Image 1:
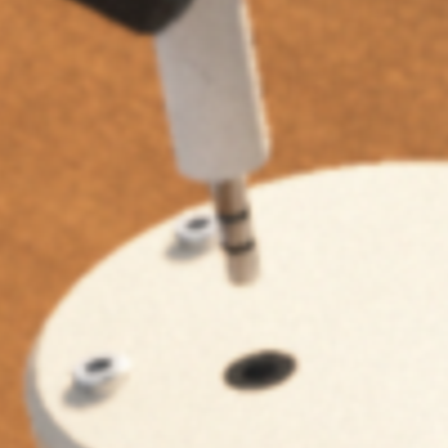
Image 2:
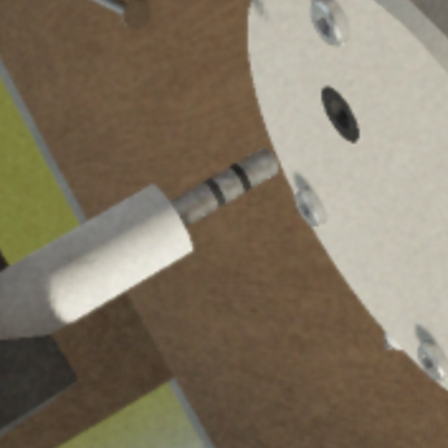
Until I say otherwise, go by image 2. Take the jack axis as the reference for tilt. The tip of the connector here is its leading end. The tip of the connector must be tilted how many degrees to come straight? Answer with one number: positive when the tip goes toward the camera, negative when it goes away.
-1.8°
